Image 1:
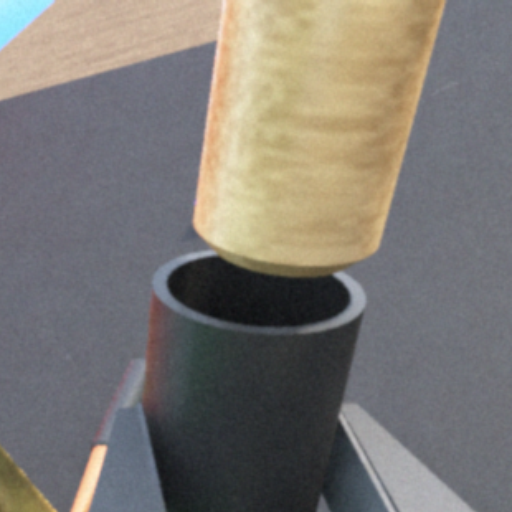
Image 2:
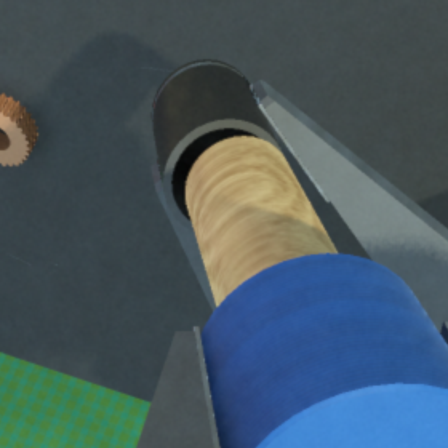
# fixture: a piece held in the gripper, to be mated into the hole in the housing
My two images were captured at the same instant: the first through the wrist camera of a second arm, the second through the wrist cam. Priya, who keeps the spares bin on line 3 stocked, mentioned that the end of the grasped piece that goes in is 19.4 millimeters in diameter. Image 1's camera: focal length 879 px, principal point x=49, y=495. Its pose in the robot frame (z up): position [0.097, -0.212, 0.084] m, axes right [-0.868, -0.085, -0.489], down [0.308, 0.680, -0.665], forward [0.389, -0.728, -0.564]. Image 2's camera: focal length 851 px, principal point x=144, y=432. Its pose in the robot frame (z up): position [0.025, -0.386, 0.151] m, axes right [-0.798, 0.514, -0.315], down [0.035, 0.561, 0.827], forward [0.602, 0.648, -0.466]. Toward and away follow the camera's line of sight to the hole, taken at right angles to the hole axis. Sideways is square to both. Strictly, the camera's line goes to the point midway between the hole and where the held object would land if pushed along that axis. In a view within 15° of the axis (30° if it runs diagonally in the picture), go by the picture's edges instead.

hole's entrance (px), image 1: x=257, y=287
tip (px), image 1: x=281, y=247
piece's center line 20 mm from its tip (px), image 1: x=322, y=41
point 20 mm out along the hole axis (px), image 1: x=287, y=93
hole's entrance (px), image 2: x=224, y=181
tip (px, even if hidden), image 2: x=236, y=185
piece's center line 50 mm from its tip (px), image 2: x=298, y=333
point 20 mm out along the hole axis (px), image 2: x=239, y=229
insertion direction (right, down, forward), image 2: [-0.05, -0.64, 0.77]
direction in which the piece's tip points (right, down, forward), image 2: [-0.09, -0.63, 0.77]
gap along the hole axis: 4.6 mm
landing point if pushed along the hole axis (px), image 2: x=233, y=174
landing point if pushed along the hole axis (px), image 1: x=274, y=287
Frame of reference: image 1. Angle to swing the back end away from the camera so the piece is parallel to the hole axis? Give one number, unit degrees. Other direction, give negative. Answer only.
1
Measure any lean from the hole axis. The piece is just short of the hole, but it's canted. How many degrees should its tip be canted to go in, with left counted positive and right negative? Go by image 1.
-2°
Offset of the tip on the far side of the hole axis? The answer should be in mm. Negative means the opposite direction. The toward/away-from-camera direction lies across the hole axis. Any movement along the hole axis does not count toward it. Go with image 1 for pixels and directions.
0.6
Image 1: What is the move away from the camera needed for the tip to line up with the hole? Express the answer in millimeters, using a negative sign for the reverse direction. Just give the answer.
-0.6
